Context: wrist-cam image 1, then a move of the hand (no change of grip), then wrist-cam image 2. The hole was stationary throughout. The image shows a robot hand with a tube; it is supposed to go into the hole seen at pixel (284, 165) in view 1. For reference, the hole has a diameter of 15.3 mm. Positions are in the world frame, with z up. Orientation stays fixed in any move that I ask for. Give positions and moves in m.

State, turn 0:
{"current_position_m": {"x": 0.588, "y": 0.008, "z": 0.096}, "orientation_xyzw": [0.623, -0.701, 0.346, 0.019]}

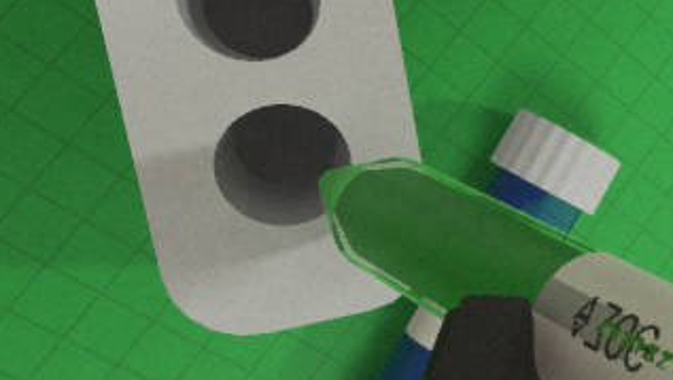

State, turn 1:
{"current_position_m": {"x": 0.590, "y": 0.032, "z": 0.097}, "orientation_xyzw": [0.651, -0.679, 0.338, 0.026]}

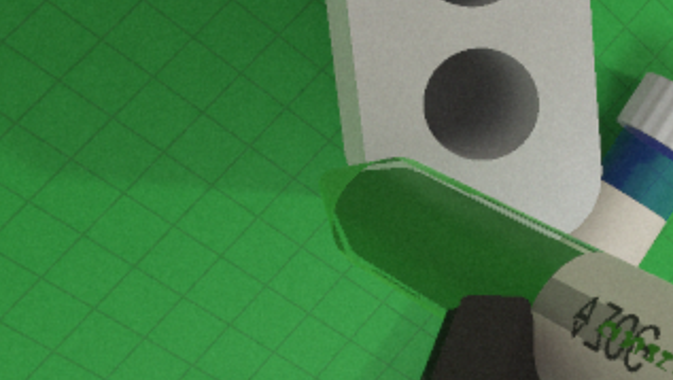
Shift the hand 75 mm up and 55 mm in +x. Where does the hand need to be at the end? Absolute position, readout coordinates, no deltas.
{"x": 0.645, "y": 0.032, "z": 0.172}
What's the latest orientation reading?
[0.651, -0.679, 0.338, 0.026]
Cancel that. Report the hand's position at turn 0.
{"x": 0.588, "y": 0.008, "z": 0.096}
